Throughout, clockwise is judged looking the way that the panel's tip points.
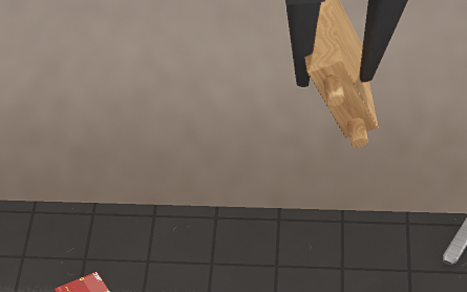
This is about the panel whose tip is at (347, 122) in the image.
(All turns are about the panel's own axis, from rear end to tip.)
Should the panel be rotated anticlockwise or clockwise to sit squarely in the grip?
anticlockwise

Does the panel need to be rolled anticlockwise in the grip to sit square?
yes
